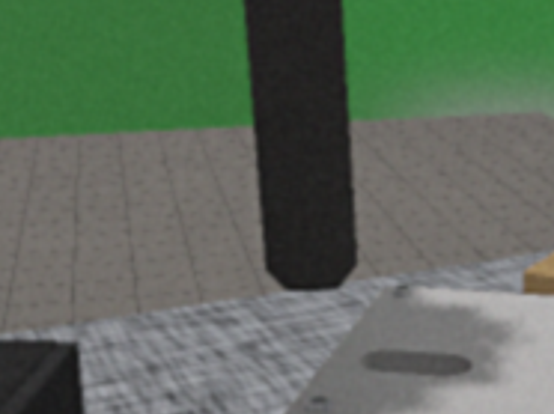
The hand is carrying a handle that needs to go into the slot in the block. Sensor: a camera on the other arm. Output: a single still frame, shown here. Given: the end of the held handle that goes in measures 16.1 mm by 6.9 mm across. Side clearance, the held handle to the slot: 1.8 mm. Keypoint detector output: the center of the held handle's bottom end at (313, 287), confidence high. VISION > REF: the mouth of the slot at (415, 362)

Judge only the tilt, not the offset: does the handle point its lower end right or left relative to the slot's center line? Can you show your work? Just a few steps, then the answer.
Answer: Lower end at (313, 287)
30 mm back along its center line: (301, 119)
If it were straight, that would be at (308, 117)
The difference has a component of 7.0 px left
At about 5.99 px/mm, that's 7.0 / 5.99 = 1.2 mm
Its top leans asin(1.2 / 30) = 2° that way, so its lower end points right
=> Right
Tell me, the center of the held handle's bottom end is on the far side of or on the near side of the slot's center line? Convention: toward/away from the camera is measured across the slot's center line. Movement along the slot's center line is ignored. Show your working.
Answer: Lower end at (313, 287), slot at (415, 362)
Gap along the axis ≈ 11.0 mm
Pushed straight in, it lands at (314, 346)
Its miss has a component of 17.7 px to the far side
Scale that way ≈ 2.09 px/mm
Offset = 17.7 / 2.09 = 8.5 mm
=> Far side
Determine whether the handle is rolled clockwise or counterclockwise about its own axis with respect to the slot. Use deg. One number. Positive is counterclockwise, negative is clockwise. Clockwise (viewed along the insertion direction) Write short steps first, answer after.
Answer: Across its lower end, its midline runs from (285, 288) to (340, 285)
Matched to the slot, that would run from (286, 286) to (339, 288)
So it's rolled about 15° counterclockwise
=> 15
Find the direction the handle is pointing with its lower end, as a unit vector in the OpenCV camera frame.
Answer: [0.04, 0.95, 0.31]
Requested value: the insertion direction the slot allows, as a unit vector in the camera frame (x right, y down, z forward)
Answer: [0.01, 0.96, 0.27]
